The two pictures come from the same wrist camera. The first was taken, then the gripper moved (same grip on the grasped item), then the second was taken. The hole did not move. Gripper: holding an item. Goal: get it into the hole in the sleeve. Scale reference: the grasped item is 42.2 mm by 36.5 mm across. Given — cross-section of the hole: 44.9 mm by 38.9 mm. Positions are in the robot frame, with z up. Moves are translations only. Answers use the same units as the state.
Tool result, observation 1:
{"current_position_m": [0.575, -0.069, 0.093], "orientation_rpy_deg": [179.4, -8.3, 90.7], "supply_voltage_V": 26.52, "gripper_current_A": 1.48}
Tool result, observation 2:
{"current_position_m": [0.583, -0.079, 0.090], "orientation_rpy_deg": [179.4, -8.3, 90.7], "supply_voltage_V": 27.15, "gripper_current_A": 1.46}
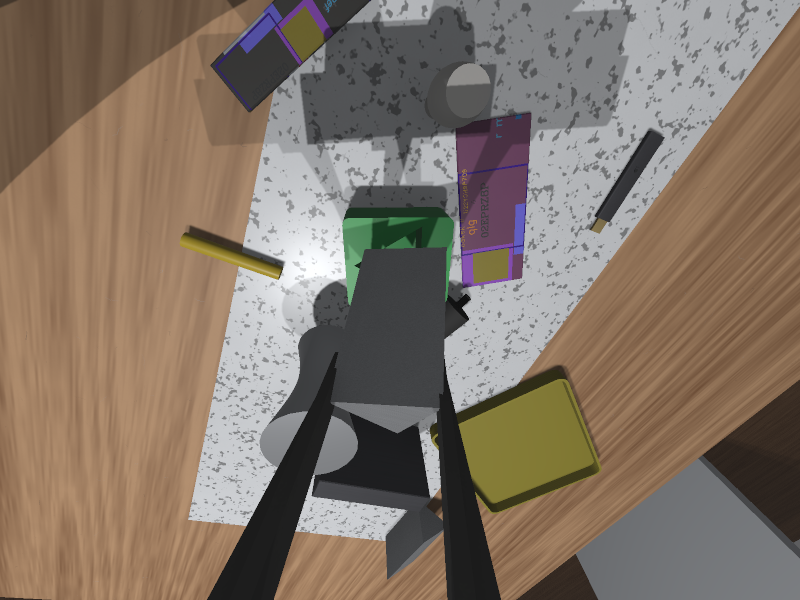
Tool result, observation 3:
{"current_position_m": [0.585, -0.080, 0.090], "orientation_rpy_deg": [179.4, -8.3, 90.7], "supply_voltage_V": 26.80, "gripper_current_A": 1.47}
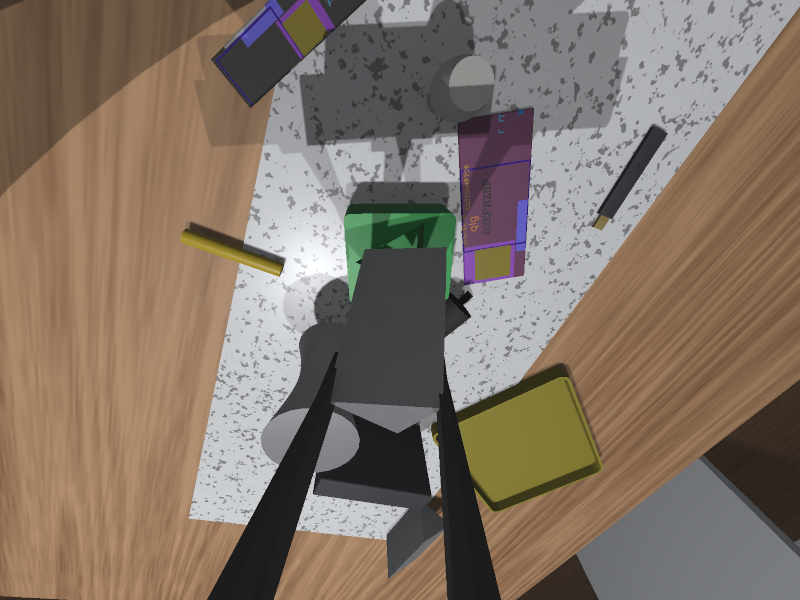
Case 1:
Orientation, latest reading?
[179.4, -8.3, 90.7]

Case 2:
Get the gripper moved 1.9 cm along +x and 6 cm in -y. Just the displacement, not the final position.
[0.019, -0.060, 0.000]

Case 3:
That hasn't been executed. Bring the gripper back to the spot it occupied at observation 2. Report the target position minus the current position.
[-0.002, 0.001, 0.000]
